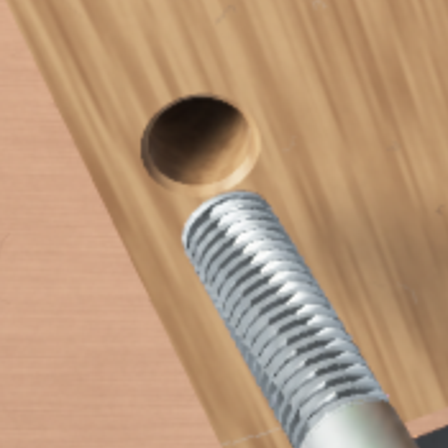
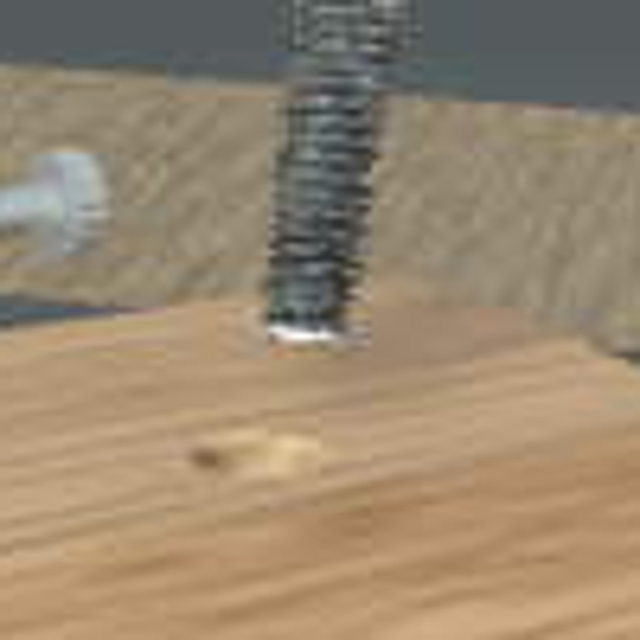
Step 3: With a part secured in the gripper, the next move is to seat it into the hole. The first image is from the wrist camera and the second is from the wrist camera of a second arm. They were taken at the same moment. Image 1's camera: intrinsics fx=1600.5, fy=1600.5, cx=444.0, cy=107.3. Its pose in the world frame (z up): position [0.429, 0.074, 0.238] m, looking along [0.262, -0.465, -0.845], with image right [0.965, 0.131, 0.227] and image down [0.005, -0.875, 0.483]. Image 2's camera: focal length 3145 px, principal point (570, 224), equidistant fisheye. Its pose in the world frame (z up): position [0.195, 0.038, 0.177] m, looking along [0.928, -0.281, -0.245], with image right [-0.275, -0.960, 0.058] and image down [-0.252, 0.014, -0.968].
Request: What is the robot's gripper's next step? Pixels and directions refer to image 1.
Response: Tilt the part's tail end 14° to the left and 13° toward the viewer, pivoting on its tip. Move the part 0.9 mm to the left and 3.9 mm toward the viewer. Then slide it straight in.
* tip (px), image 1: (225, 224)
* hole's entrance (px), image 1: (200, 145)
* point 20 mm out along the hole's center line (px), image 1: (221, 250)
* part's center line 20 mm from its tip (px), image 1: (304, 360)
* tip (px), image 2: (303, 341)
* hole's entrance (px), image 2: (262, 456)
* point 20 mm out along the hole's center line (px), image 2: (269, 232)
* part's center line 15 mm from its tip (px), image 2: (326, 169)
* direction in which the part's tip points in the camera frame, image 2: [-0.13, 0.99, -0.07]
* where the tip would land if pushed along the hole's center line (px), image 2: (299, 448)
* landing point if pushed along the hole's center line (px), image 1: (215, 175)
